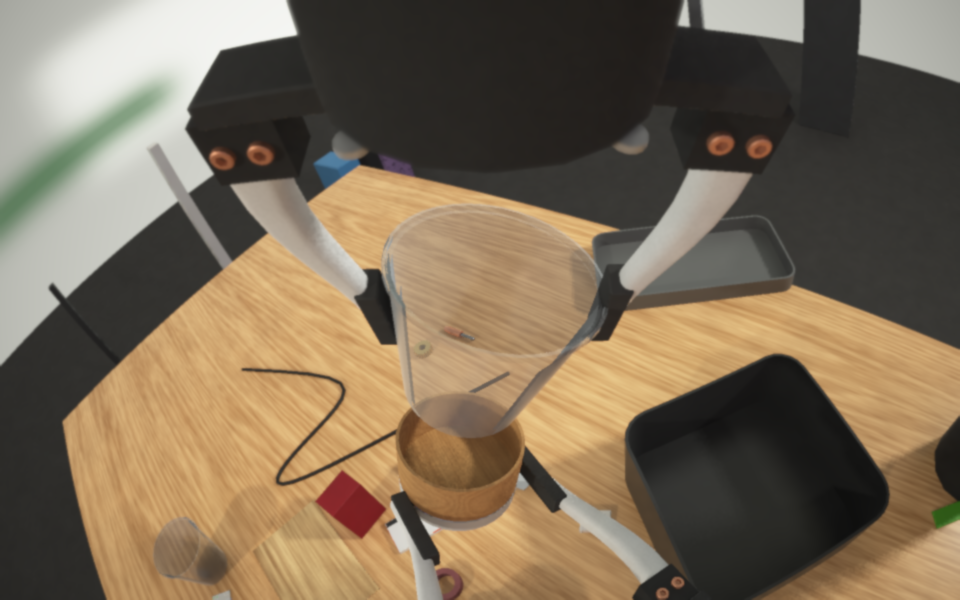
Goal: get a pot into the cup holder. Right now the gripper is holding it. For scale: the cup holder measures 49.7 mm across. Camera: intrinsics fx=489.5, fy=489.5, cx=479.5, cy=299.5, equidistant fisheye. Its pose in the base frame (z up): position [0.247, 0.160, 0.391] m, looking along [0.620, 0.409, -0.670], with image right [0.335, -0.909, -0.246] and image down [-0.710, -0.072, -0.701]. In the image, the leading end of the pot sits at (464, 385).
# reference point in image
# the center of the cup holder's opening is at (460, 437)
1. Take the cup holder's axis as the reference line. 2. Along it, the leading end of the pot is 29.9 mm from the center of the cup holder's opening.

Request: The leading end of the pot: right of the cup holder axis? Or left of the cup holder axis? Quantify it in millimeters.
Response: 0.1 mm right
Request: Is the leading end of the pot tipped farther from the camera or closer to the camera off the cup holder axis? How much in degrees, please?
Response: 7.0° farther
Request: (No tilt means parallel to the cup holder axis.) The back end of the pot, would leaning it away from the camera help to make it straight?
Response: Yes
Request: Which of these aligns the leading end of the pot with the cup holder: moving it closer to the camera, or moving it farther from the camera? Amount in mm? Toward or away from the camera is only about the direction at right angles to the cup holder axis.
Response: 0.2 mm closer
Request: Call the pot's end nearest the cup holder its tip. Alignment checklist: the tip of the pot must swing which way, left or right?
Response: right
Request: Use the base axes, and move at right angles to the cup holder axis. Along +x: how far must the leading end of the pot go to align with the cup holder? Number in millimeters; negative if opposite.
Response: -0.2
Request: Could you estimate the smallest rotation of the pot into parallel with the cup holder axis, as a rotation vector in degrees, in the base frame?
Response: [-9, 4, 3]
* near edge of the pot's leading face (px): (459, 437)
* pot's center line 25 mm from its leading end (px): (478, 339)
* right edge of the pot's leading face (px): (523, 394)
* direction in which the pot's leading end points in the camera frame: [-0.20, 0.72, 0.66]
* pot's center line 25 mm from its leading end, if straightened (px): (468, 332)
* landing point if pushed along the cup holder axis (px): (460, 437)
